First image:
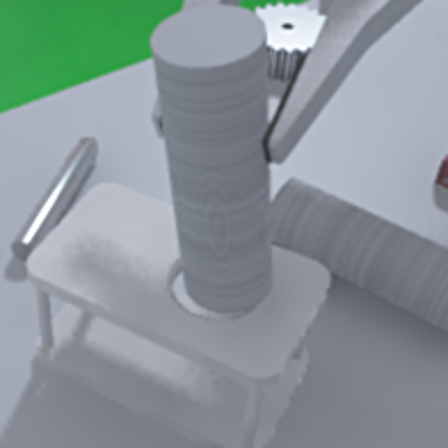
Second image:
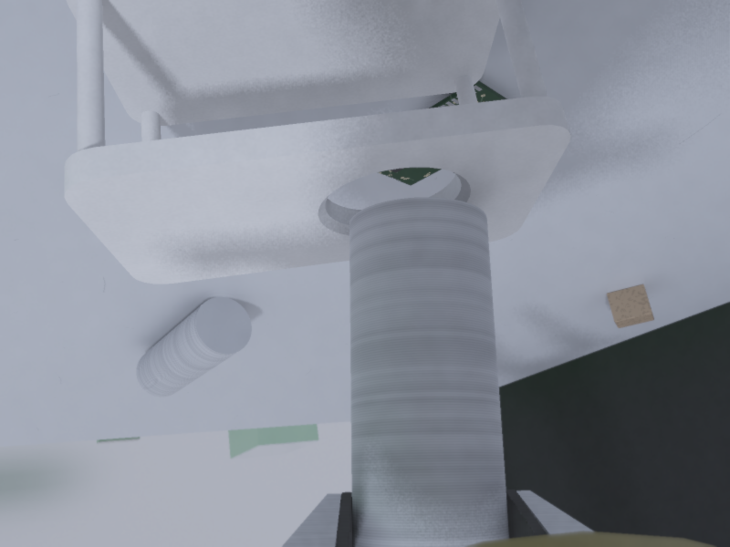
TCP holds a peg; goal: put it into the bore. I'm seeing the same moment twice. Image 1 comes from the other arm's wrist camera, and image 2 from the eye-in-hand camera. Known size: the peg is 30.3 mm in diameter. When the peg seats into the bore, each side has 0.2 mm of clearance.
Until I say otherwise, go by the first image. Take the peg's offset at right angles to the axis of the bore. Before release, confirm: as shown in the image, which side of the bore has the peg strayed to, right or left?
Right
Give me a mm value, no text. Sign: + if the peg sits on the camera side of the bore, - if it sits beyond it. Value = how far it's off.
2.3
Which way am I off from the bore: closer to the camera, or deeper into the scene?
Closer to the camera.
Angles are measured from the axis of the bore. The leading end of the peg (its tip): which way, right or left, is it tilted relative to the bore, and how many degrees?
Right, 8.2°
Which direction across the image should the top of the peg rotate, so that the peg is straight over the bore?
Right
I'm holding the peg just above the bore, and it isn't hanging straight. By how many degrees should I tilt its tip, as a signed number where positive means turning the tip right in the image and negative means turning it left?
-8.2°
